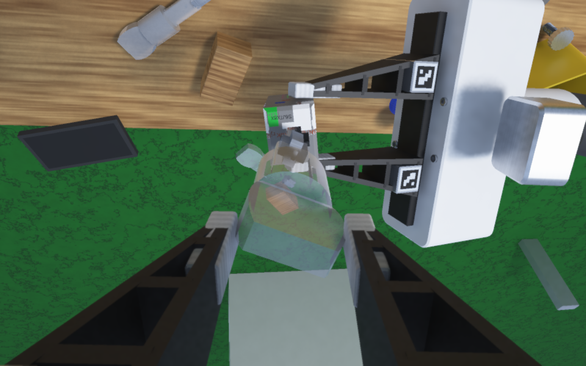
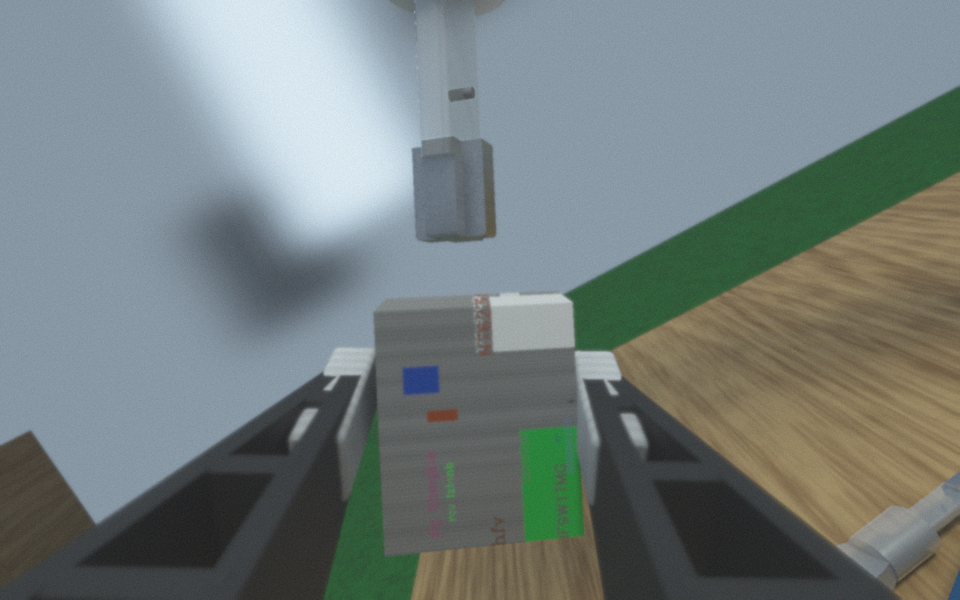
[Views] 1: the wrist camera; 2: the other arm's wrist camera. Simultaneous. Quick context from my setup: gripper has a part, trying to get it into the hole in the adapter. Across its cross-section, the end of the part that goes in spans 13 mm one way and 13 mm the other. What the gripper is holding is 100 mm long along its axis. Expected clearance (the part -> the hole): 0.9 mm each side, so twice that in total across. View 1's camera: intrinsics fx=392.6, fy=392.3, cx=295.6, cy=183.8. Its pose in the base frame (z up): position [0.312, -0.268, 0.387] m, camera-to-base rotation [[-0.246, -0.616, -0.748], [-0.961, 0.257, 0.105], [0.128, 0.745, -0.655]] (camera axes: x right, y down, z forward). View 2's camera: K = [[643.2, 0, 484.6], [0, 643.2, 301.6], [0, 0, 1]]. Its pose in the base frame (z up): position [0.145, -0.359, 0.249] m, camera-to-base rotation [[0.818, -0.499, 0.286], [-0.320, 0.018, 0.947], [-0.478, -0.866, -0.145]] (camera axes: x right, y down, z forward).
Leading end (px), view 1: (292,143)
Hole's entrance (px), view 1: (295,140)
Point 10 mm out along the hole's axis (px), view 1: (294,146)
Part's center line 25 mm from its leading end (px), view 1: (292,159)
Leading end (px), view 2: (456,239)
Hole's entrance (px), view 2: (451,297)
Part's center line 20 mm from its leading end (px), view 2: (451,124)
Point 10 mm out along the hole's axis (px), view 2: (448,239)
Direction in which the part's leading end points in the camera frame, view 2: [0.05, 1.00, 0.00]
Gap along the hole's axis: 10 mm
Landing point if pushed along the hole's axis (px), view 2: (459,296)
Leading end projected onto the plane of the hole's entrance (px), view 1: (293,138)
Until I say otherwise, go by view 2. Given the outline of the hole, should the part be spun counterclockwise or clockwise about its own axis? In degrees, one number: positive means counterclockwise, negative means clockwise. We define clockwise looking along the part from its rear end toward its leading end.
28
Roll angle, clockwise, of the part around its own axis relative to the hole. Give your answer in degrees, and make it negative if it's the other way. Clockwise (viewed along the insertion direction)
28
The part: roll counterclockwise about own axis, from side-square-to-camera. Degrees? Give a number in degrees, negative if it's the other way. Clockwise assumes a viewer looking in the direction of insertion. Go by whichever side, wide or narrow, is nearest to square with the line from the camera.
-22
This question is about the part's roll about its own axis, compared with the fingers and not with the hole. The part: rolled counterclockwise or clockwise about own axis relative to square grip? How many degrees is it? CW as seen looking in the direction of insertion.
22 degrees clockwise
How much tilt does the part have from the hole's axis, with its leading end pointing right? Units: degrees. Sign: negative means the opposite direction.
0
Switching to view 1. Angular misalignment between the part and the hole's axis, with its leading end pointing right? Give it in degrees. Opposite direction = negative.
-1
